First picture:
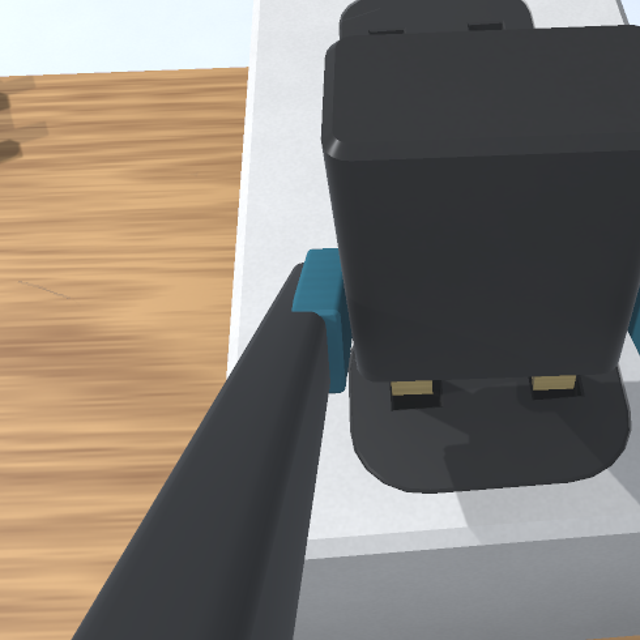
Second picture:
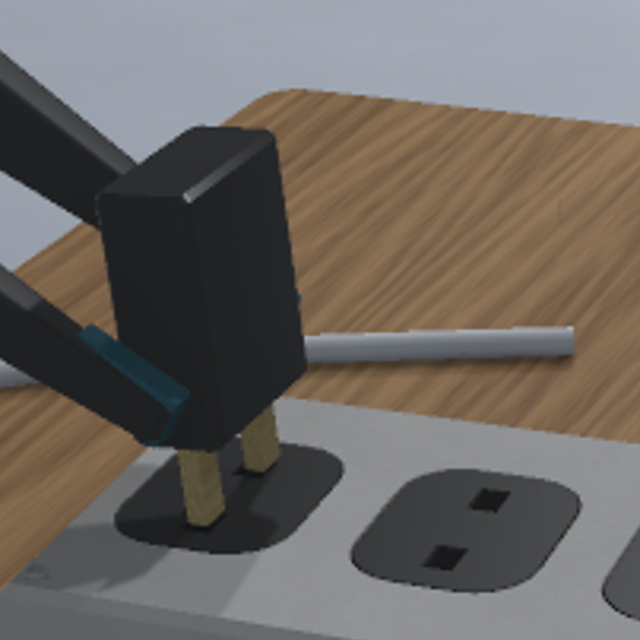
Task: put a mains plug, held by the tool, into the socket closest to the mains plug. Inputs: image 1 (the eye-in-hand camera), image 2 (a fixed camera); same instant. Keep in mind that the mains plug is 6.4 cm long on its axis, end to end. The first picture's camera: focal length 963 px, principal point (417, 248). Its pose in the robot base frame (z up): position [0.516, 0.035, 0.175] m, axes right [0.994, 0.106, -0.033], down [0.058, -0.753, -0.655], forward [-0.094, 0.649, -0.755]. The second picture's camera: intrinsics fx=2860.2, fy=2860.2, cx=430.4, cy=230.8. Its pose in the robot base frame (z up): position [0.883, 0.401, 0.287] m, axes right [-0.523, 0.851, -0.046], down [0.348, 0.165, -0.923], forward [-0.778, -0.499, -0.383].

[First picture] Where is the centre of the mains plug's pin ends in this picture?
(481, 382)
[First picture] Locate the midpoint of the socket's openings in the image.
(486, 387)
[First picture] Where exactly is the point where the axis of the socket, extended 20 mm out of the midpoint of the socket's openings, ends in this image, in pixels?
(489, 310)
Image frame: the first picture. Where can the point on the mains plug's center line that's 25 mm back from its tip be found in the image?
(486, 293)
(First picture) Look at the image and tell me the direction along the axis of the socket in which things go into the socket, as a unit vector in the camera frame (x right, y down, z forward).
[0.03, 0.65, 0.75]
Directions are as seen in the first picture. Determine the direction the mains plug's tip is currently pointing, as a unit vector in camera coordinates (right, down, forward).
[0.03, 0.60, 0.80]
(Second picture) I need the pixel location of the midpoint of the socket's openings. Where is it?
(230, 493)
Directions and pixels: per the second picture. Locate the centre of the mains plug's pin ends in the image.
(235, 491)
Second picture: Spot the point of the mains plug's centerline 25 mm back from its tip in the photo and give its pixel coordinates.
(217, 366)
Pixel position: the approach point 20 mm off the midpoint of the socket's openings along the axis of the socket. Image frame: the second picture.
(222, 394)
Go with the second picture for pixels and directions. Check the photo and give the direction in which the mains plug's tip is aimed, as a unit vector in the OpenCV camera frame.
[0.11, 0.93, 0.36]
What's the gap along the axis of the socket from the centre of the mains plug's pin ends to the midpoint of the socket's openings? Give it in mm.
0.3 mm
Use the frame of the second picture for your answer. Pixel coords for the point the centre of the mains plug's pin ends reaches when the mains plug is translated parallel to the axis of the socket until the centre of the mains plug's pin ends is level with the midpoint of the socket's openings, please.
(236, 492)
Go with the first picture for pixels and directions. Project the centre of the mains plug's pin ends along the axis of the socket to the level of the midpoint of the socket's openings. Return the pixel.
(481, 383)
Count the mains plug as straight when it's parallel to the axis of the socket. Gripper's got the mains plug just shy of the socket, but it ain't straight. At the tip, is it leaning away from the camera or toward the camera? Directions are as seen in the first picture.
Away
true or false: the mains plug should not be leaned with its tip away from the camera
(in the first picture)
true
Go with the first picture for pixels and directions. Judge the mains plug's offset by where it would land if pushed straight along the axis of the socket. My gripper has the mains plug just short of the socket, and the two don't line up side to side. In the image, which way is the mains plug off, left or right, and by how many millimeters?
Left, 0.7 mm
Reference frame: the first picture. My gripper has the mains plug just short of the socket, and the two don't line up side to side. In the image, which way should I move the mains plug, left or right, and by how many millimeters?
Right, 0.7 mm
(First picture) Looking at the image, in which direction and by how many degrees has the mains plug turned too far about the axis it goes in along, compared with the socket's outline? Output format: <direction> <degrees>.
clockwise 3
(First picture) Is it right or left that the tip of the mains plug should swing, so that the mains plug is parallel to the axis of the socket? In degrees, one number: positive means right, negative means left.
0
